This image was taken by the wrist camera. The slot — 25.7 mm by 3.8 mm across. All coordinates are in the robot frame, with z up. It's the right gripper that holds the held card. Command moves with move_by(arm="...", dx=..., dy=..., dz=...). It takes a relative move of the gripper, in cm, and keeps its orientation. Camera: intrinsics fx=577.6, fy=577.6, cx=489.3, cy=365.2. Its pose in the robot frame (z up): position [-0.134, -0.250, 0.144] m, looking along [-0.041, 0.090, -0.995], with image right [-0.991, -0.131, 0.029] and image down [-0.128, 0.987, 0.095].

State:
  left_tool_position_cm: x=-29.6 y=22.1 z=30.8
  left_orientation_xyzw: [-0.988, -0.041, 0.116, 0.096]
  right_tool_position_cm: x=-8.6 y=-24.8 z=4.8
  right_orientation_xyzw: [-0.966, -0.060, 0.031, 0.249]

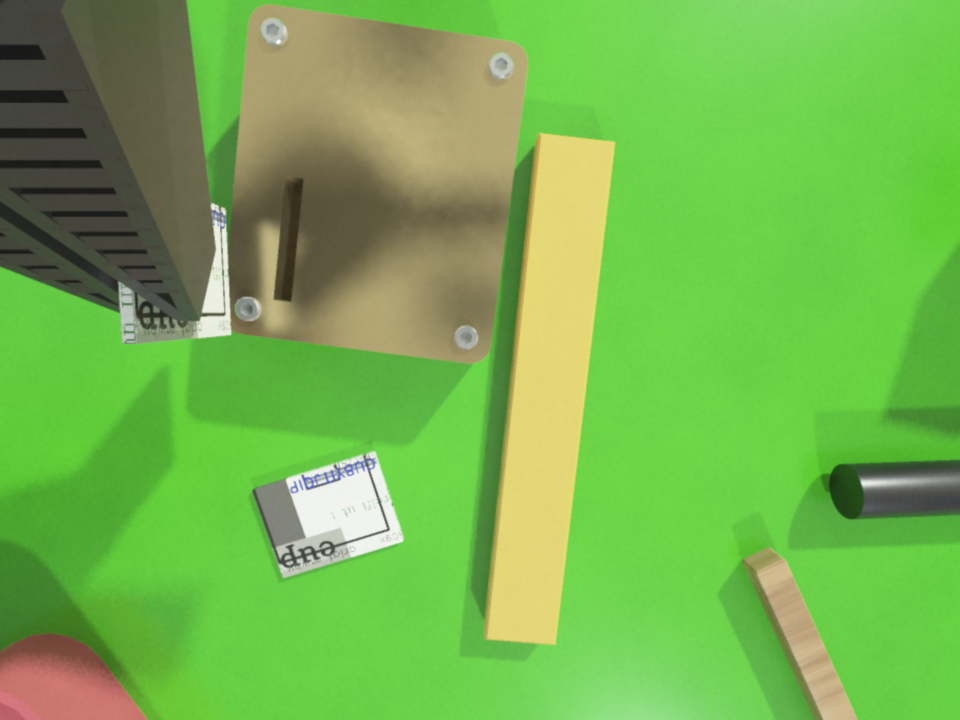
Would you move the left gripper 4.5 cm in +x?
move_by(arm="left", dx=4.5, dy=0.0, dz=0.0)
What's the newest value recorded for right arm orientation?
[-0.966, -0.060, 0.031, 0.249]
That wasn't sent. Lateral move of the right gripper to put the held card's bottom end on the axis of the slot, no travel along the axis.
move_by(arm="right", dx=-0.9, dy=-0.9, dz=0.0)
